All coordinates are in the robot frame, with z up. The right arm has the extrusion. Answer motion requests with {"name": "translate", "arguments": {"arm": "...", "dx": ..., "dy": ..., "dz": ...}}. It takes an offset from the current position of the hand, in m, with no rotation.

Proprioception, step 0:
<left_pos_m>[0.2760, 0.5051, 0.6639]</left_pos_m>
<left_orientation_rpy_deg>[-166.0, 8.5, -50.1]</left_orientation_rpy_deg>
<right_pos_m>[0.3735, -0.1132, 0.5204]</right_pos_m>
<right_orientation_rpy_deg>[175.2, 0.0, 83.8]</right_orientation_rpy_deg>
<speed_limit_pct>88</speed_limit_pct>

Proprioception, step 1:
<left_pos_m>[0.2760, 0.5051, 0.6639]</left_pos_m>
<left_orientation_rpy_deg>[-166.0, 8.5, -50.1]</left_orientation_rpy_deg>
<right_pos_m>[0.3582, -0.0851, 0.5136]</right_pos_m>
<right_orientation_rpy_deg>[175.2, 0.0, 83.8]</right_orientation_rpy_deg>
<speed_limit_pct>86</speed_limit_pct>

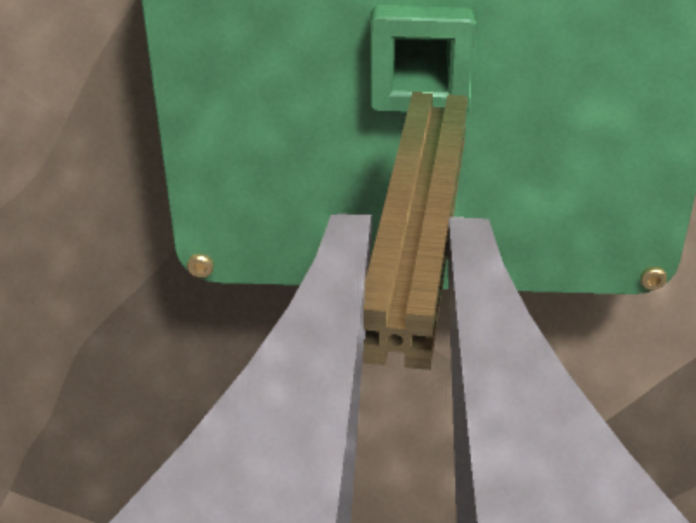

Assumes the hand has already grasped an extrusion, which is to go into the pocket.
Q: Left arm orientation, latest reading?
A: [-166.0, 8.5, -50.1]

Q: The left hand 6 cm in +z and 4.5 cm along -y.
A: {"name": "translate", "arguments": {"arm": "left", "dx": 0.0000, "dy": -0.0450, "dz": 0.0600}}
